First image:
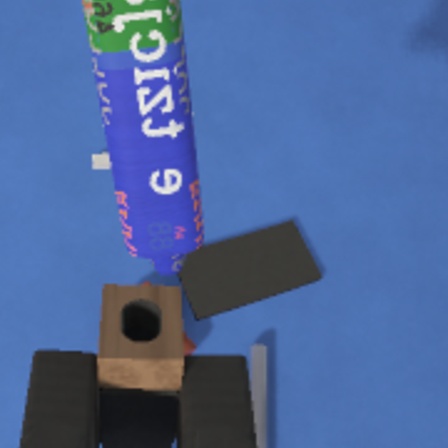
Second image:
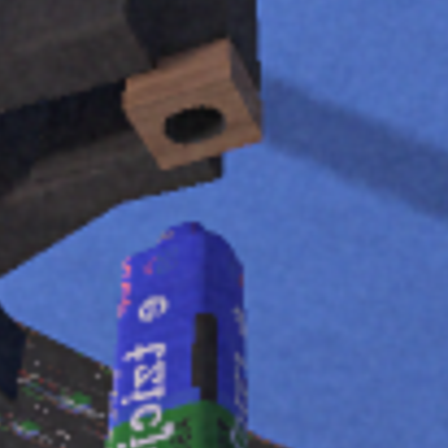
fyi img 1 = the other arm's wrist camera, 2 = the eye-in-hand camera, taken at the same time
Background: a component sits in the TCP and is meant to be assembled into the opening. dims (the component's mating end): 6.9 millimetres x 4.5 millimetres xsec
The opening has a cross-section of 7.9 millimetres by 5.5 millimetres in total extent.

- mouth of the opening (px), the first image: [141, 320]
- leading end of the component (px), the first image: [168, 261]
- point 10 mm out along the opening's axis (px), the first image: [143, 274]
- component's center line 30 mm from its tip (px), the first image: [138, 45]
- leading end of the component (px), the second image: [184, 234]
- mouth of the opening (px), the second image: [194, 125]
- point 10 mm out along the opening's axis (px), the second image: [193, 182]
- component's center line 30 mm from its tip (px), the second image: [178, 423]
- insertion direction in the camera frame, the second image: [-0.01, -0.60, 0.80]
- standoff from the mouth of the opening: 15.0 mm
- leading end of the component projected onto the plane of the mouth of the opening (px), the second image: [186, 146]
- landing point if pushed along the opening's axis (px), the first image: [163, 333]
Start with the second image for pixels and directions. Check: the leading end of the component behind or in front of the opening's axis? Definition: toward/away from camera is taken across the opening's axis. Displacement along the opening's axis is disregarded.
behind
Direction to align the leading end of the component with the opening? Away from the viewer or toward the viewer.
toward
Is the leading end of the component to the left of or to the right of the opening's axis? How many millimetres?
left, 1.0 mm
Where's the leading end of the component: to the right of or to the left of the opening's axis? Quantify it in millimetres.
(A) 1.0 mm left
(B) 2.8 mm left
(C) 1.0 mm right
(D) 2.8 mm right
A
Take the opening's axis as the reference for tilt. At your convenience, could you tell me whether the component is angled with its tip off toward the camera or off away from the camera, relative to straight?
Away
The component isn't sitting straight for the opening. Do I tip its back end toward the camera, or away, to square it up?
Away
